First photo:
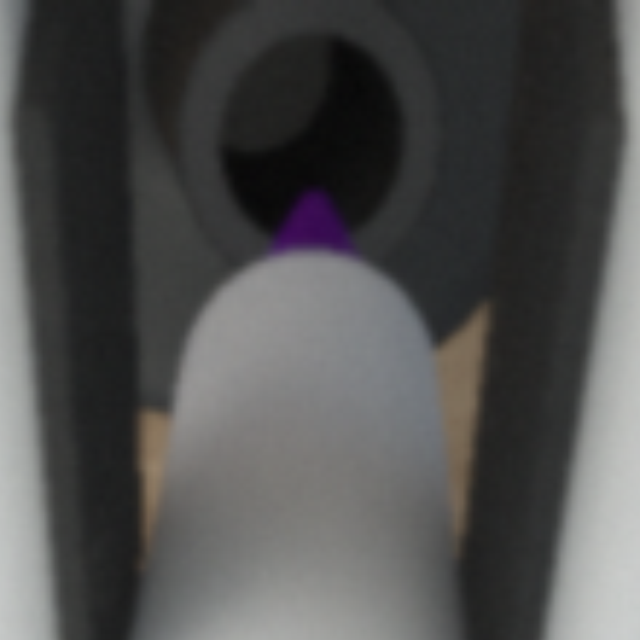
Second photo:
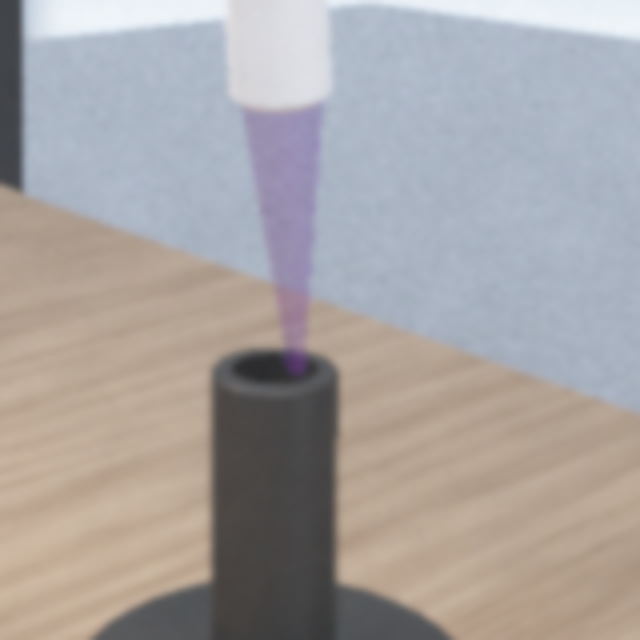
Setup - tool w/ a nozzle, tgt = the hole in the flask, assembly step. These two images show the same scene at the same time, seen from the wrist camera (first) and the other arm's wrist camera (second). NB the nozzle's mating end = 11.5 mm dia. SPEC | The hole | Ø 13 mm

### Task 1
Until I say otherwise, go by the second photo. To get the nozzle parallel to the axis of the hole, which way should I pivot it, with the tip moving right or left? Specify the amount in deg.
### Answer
Left, 3°
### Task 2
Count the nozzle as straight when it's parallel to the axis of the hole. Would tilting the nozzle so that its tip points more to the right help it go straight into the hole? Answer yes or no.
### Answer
no
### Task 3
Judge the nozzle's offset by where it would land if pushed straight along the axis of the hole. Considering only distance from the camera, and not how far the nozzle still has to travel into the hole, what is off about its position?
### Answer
It is too close to the camera
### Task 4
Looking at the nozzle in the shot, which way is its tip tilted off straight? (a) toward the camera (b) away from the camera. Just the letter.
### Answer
b
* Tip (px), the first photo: [315, 211]
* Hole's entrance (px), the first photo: [312, 142]
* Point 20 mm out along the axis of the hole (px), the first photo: [351, 195]
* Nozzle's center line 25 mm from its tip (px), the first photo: [311, 309]
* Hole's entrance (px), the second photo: [275, 368]
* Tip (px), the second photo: [296, 370]
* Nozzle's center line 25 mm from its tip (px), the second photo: [287, 205]
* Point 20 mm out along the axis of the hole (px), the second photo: [275, 233]
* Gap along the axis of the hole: 0.7 mm
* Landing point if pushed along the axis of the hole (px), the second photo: [296, 375]
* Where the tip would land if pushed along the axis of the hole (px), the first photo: [313, 209]
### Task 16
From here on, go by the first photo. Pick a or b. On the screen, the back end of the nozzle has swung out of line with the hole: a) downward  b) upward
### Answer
a
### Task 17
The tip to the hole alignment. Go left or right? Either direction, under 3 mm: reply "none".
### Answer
none
